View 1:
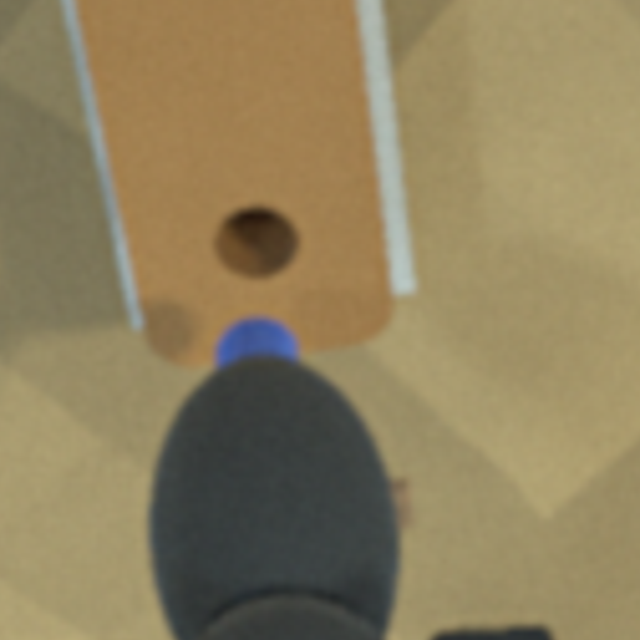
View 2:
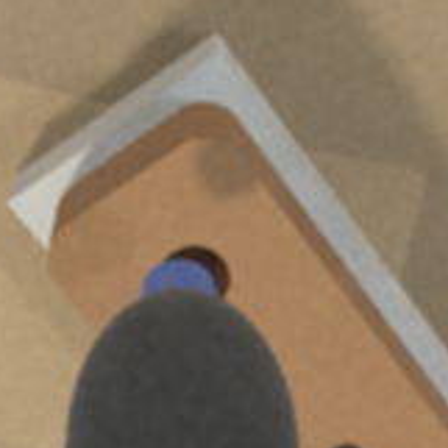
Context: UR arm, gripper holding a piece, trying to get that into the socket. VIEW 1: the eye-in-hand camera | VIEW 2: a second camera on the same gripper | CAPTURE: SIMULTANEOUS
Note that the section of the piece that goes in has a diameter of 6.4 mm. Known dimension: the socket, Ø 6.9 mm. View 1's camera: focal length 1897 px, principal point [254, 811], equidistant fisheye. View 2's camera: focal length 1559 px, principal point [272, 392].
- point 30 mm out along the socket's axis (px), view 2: [197, 433]
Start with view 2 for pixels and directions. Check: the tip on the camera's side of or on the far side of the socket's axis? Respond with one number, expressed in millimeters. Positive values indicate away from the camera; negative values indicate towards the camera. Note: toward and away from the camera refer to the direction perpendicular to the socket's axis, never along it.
-3.5
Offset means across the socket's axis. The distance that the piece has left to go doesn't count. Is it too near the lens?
Yes
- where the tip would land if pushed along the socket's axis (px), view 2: [178, 245]
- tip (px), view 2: [178, 291]
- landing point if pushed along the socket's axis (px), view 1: [252, 282]
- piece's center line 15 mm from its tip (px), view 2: [180, 377]
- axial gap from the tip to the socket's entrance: 10.7 mm
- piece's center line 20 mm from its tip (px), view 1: [269, 490]
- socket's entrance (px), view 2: [194, 279]
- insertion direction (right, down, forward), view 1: [-0.03, -0.72, 0.69]
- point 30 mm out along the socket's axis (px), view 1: [270, 453]
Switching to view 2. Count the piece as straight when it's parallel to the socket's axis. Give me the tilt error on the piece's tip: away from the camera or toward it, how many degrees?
Toward the camera, 3.1°
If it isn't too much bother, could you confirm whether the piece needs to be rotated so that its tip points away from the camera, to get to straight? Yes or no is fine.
Yes
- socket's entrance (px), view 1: [256, 243]
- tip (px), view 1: [256, 350]
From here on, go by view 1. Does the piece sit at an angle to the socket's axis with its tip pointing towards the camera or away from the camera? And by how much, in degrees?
3.0° away
